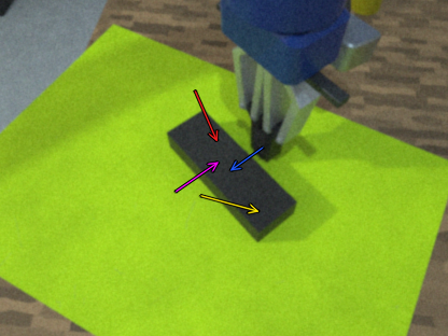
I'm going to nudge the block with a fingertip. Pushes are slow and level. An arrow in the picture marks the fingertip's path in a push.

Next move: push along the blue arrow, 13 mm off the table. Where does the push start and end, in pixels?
From (262, 147) to (231, 169)

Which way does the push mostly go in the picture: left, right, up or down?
left

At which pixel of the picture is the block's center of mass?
(228, 172)

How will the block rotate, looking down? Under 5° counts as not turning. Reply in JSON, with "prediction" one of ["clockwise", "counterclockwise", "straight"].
{"prediction": "straight"}
